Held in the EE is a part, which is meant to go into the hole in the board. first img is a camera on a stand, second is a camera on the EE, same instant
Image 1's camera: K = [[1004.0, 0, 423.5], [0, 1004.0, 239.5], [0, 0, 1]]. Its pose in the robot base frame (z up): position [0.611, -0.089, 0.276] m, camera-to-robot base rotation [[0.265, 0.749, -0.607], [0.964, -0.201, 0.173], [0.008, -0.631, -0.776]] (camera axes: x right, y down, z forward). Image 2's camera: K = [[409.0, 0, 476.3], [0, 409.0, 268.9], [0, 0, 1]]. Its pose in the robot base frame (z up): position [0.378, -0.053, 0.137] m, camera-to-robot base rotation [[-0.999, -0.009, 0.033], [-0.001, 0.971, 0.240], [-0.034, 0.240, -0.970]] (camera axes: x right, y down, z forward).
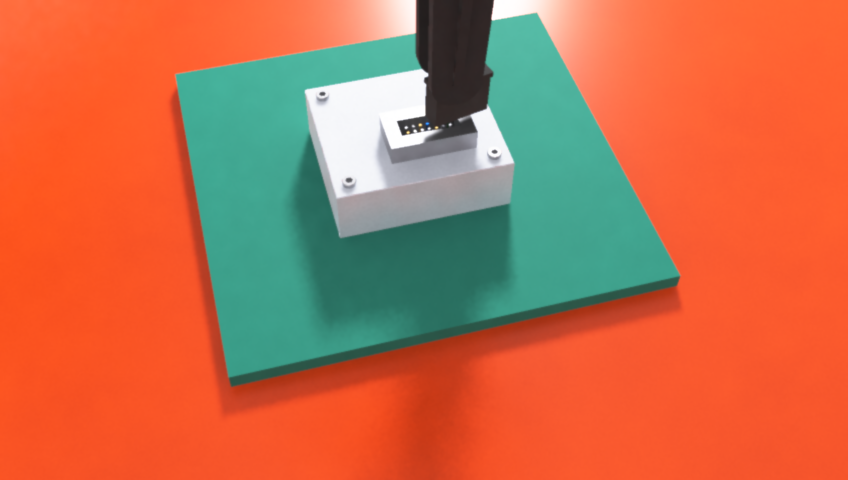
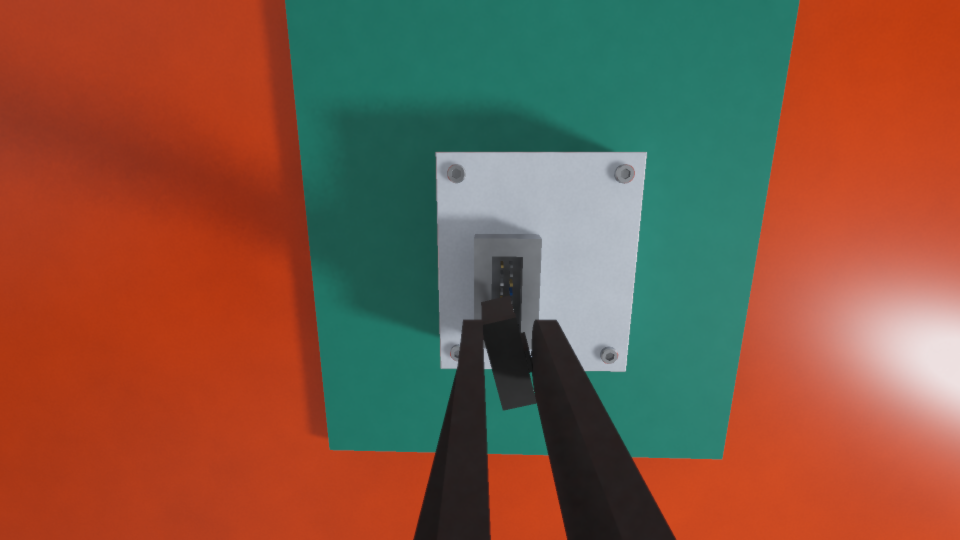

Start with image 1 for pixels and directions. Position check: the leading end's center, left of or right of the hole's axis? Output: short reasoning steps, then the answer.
Leading end at [455, 112], hole at [428, 122]
Gap along the axis ≈ 3.1 mm
Pushed straight in, it lands at [455, 118]
Its miss has a component of 27.0 px right
Scale that way ≈ 2.92 px/mm
Offset = 27.0 / 2.92 = 9.2 mm
Answer: right
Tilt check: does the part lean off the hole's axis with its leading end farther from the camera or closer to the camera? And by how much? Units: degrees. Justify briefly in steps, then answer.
Leading end at [455, 112]
10 mm back along its center line: [457, 89]
If it were straight, that would be at [456, 90]
The difference has a component of 0.9 px farther from the camera
At about 2.04 px/mm, that's 0.9 / 2.04 = 0.4 mm
Its tail end leans asin(0.4 / 10) = 2° that way, so its leading end points closer to the camera
Answer: 2 degrees closer
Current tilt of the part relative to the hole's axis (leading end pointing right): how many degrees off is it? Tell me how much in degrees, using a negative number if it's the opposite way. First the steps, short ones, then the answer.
Leading end at [455, 112]
10 mm back along its center line: [457, 89]
If it were straight, that would be at [456, 90]
The difference has a component of 0.9 px right
At about 3.0 px/mm, that's 0.9 / 3.0 = 0.3 mm
Its tail end leans asin(0.3 / 10) = 2° that way, so its leading end points left
Answer: -2
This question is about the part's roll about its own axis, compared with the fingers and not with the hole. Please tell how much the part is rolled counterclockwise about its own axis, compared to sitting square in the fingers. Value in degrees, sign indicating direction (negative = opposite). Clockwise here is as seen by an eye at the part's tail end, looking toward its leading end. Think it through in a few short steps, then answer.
Across its leading end, its midline runs from [429, 121] to [481, 103]
Square in the fingers, that would run from [426, 116] to [484, 107]
So it's rolled about 14° counterclockwise
Answer: 14
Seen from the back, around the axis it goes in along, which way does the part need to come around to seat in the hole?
Clockwise
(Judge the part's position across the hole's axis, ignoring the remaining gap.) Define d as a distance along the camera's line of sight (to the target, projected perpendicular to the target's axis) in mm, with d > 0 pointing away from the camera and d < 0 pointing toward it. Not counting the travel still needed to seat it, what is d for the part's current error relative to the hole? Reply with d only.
2.3
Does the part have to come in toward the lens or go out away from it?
in
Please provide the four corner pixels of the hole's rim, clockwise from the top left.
[395, 120], [454, 109], [461, 125], [401, 136]
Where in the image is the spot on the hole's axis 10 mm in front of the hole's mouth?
[428, 101]
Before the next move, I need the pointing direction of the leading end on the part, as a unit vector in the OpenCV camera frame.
[-0.04, 0.66, 0.75]
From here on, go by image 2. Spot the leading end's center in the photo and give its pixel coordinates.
[504, 334]
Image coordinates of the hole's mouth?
[506, 295]
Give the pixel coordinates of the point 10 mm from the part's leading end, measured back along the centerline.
[507, 352]
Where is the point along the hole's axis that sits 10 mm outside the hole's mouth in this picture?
[508, 308]
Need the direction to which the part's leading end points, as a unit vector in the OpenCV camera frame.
[0.00, -0.28, 0.96]
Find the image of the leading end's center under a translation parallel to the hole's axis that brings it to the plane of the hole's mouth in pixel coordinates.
[504, 329]
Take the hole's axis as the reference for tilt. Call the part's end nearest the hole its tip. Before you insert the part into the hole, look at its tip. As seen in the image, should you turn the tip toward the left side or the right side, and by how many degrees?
The right side, 2 degrees
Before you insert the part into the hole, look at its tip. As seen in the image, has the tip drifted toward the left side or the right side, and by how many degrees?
The left side, 2 degrees
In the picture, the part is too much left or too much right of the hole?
Too much left
